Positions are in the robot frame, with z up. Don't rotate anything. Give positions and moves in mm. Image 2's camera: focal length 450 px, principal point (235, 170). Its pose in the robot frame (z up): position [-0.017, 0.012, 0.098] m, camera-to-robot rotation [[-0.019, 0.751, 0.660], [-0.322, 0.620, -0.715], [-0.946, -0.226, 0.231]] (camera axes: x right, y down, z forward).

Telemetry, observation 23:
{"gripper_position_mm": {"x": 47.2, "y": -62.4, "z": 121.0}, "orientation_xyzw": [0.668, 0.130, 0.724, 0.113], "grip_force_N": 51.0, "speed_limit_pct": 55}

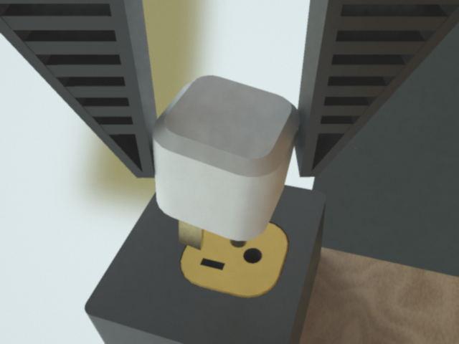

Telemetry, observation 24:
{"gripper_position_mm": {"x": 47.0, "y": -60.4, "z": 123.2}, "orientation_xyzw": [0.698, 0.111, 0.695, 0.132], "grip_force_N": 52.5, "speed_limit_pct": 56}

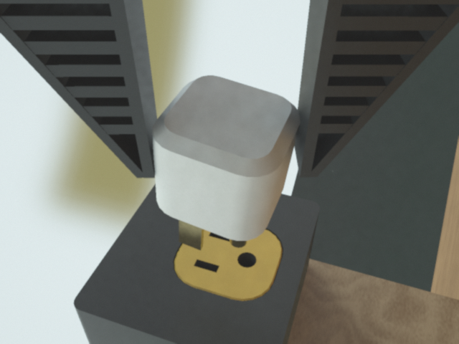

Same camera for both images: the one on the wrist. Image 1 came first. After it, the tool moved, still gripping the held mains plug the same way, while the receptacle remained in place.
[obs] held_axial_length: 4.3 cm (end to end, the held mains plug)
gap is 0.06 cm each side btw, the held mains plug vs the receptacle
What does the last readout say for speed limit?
56%
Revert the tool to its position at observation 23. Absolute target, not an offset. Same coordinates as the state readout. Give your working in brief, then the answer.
Now at {"x": 47.0, "y": -60.4, "z": 123.2}
Move by {"x": 0.2, "y": -2.0, "z": -2.2}
x: 47.0 + 0.2 = 47.2
y: -60.4 - 2.0 = -62.4
z: 123.2 - 2.2 = 121.0
So: {"x": 47.2, "y": -62.4, "z": 121.0}
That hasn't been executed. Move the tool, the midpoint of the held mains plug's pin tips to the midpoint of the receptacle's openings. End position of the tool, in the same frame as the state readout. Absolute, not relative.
{"x": 66.4, "y": -69.1, "z": 122.9}
